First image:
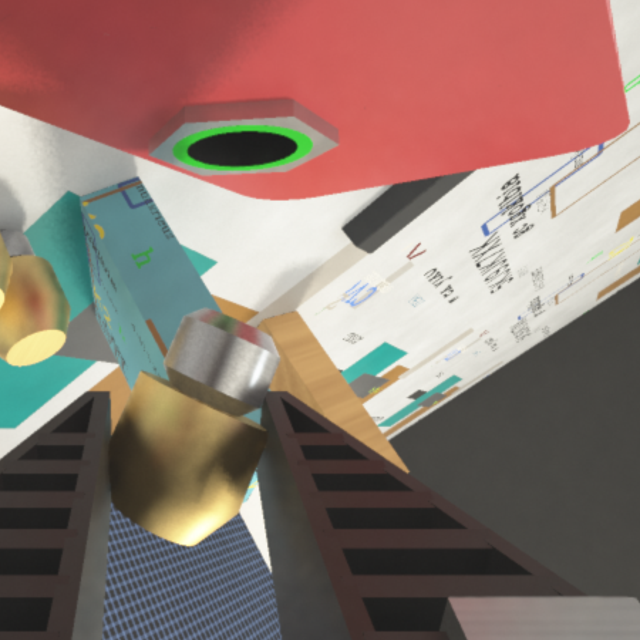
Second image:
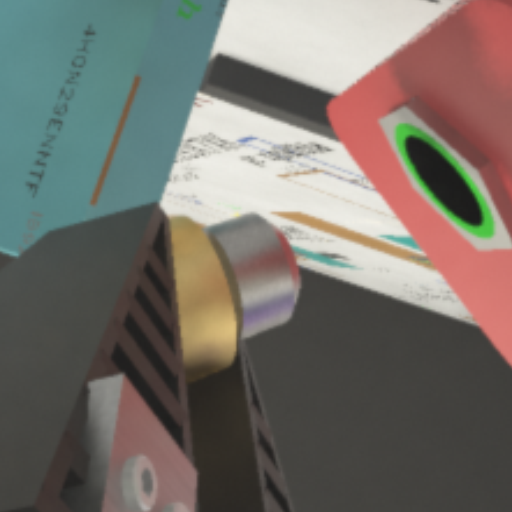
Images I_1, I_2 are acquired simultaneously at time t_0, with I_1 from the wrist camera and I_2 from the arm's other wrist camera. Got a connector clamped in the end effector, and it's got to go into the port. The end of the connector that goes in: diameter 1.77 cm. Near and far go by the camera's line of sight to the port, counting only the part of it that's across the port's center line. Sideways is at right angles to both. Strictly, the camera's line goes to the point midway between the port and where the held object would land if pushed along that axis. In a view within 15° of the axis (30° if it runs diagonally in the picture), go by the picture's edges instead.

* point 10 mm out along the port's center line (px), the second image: (397, 220)
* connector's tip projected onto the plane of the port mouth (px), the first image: (233, 166)
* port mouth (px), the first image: (241, 150)
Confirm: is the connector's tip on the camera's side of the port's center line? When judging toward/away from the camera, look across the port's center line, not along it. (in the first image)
no
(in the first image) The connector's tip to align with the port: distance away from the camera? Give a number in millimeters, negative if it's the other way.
-9.0
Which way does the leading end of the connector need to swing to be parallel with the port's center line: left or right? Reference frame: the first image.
left
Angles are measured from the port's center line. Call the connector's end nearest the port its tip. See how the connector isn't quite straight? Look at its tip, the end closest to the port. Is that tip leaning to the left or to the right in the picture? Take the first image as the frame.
Right
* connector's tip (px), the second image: (279, 261)
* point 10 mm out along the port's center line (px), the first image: (243, 209)
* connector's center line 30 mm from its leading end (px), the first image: (165, 493)
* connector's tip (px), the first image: (237, 322)
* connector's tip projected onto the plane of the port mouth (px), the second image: (407, 155)
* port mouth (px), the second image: (442, 180)
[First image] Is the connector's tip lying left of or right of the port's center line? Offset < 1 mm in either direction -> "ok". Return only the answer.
left
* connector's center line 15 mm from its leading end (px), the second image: (194, 292)
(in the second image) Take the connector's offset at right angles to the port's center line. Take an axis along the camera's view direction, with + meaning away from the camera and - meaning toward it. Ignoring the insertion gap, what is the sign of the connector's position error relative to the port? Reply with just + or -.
+
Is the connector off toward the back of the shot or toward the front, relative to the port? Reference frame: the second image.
Toward the back
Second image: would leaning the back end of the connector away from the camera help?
yes
